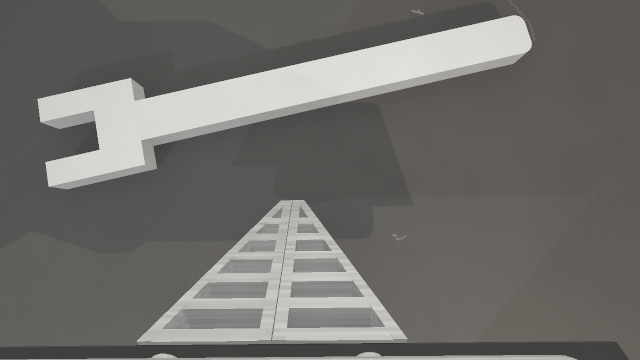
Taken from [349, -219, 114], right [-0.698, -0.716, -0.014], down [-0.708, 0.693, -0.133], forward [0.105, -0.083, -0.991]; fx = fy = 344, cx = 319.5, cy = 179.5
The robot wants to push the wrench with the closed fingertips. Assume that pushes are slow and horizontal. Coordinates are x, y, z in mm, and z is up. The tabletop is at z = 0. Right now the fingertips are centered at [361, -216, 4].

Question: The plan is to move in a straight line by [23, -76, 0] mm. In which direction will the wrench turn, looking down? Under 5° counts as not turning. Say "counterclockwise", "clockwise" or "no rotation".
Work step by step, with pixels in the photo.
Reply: The push goes from [293, 208] to [406, 3].
In the photo, it goes mostly up.
The center of mass is at [267, 95].
The push's line passes right of the center of mass.
Pushing up, right of the center of mass, turns it counterclockwise.
Answer: counterclockwise
